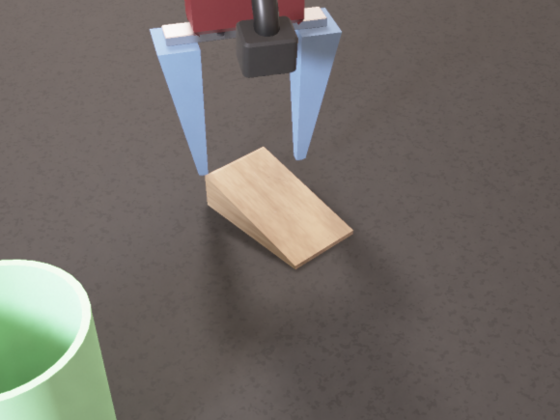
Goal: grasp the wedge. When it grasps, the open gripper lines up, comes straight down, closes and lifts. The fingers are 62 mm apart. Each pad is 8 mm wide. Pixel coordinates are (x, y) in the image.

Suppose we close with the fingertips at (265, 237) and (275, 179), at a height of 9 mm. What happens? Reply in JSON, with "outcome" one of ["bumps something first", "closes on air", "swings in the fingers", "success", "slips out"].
{"outcome": "bumps something first"}
